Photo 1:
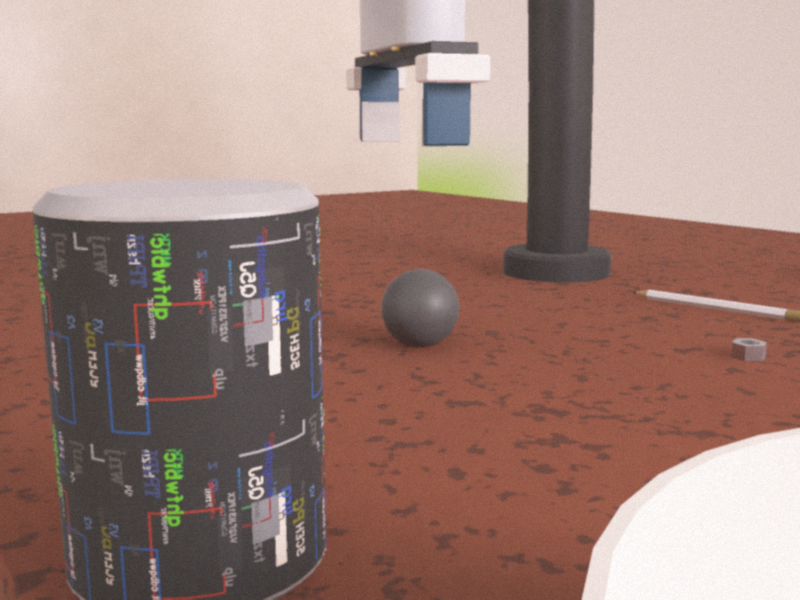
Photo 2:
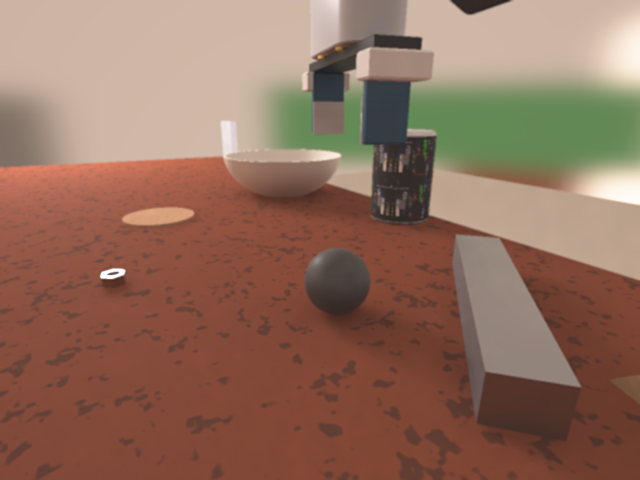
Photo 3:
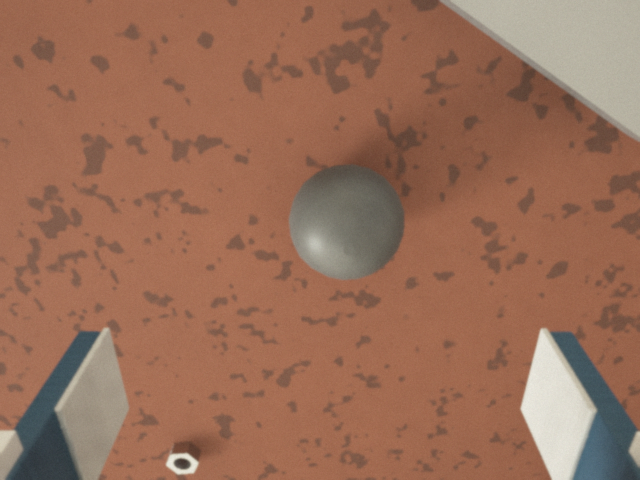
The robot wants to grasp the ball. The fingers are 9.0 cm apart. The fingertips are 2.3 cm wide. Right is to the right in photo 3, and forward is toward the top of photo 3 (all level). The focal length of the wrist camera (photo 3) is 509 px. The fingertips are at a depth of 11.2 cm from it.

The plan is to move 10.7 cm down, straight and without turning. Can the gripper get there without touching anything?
Yes.

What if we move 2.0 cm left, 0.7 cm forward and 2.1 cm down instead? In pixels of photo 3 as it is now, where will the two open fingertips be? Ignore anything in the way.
(66, 288) and (426, 288)
